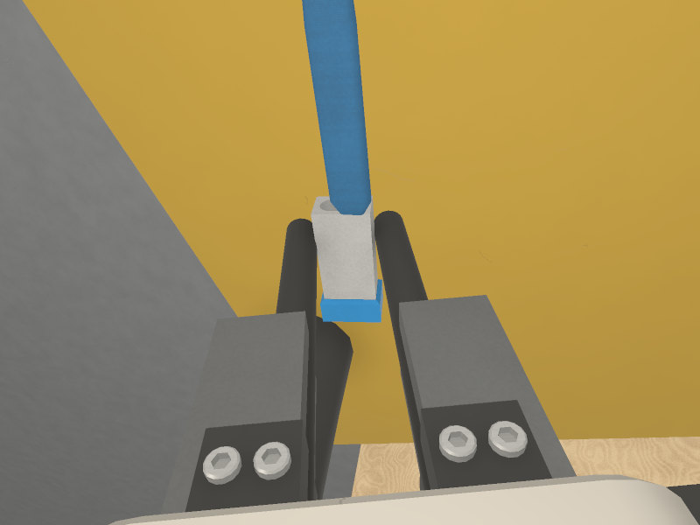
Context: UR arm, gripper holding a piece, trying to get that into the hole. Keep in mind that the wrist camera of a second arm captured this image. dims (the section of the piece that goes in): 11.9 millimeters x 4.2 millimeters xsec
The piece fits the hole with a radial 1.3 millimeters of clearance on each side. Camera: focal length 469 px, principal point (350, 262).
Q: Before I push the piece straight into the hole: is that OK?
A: No. Twist the piece 7.3° counterclockwise, as seen from its tail end. Shift the piece 2.7 mm left and 15.0 mm farther from the camera. Then push it straight in.
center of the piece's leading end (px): (352, 212)
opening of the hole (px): (342, 204)
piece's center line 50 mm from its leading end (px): (329, 20)
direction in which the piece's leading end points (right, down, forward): [0.10, 0.78, 0.61]
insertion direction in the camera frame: [0.08, 0.78, 0.62]
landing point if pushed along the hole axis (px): (353, 230)
